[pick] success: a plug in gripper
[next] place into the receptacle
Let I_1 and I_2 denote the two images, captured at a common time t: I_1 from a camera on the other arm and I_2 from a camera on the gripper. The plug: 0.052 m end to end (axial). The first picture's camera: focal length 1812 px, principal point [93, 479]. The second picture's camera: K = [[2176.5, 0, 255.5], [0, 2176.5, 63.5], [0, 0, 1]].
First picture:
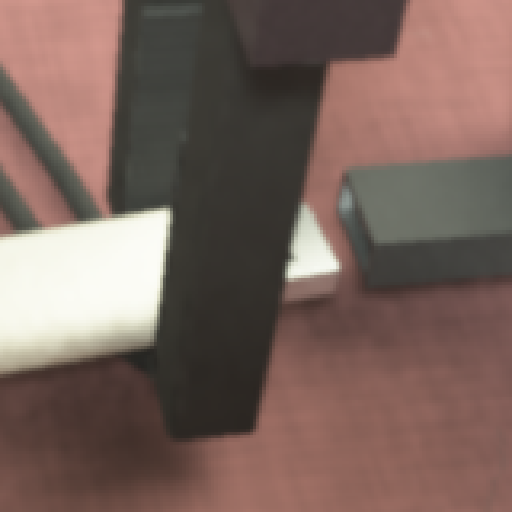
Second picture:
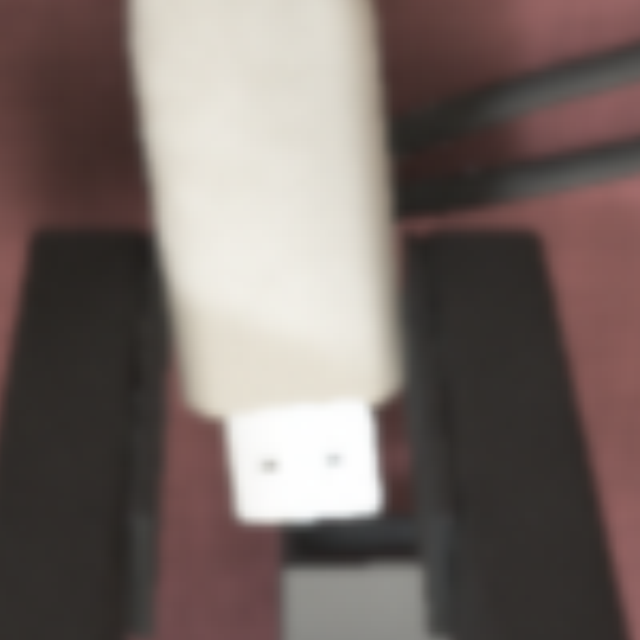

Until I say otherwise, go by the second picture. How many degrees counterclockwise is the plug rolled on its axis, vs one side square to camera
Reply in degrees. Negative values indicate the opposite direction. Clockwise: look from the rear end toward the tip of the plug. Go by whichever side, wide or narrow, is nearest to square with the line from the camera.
-3

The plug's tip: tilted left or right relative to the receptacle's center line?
right

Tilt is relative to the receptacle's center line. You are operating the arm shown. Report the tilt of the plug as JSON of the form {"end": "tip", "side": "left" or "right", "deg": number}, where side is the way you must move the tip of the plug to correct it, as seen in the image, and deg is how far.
{"end": "tip", "side": "left", "deg": 6}

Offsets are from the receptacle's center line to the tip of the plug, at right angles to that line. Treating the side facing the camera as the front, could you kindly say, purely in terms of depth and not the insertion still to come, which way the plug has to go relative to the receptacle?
Toward the back

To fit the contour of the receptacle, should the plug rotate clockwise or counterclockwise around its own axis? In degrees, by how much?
counterclockwise, 3°

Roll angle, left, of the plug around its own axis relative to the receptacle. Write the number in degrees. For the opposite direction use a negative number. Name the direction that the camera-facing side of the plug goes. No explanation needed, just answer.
3

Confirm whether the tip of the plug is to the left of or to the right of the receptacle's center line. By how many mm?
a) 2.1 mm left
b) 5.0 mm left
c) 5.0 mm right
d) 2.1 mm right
b

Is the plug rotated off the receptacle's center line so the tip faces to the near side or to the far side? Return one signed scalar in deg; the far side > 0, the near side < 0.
0

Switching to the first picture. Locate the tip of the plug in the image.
[320, 247]

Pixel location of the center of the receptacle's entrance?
[355, 227]

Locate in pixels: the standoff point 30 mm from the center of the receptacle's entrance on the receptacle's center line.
[127, 246]

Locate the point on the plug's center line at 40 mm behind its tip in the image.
[13, 302]

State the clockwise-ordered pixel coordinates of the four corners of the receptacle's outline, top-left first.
[345, 180], [371, 245], [365, 274], [339, 210]

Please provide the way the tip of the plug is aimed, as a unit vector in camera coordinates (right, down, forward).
[0.96, -0.19, 0.20]

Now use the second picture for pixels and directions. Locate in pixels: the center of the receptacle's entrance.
[364, 540]

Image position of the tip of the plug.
[308, 500]

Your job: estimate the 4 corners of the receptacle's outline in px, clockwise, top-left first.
[292, 524], [431, 520], [438, 556], [296, 561]

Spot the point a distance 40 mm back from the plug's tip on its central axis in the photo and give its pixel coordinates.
[259, 92]

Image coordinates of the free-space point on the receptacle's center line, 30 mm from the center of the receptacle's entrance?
[373, 253]

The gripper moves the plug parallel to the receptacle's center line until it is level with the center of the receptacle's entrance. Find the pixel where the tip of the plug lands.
[307, 556]

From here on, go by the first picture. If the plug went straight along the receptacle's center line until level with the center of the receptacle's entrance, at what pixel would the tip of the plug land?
[368, 243]
